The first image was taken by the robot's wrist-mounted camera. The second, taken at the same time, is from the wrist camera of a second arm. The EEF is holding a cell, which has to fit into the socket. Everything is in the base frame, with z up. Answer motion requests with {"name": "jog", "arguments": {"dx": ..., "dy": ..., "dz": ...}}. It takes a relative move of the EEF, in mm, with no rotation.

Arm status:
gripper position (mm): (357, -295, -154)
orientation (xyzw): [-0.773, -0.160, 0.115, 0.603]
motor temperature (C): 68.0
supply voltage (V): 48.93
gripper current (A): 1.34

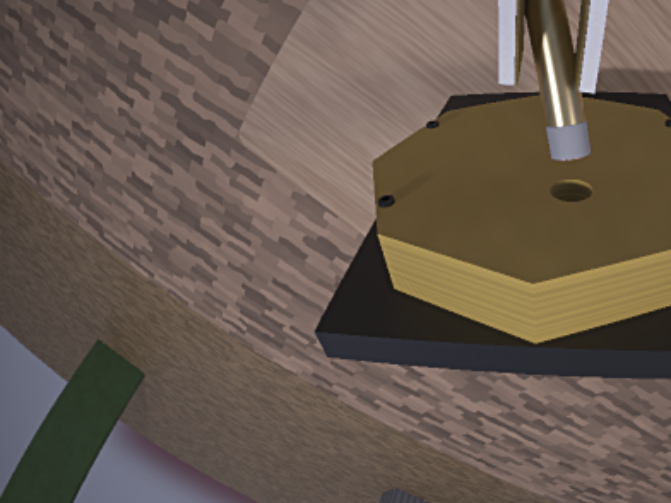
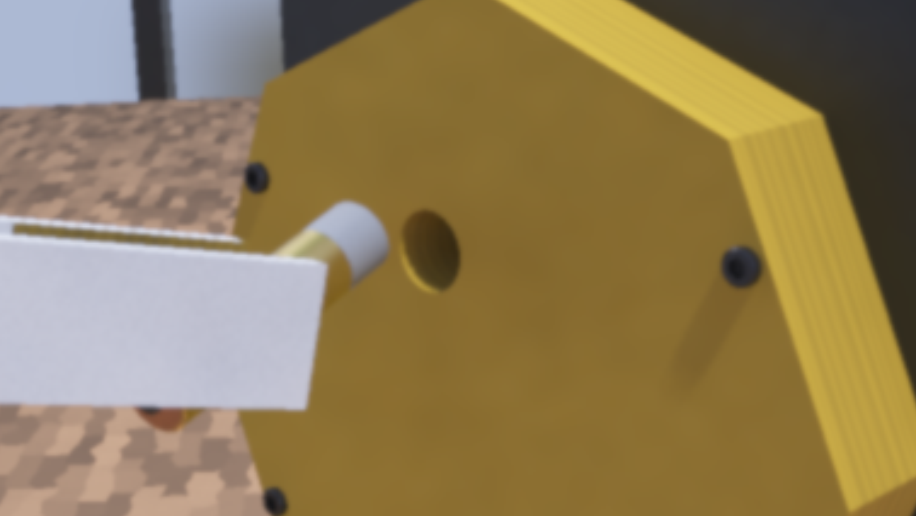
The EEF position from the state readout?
(357, -295, -154)
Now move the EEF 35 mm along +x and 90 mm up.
{"name": "jog", "arguments": {"dx": 35, "dy": 0, "dz": 90}}
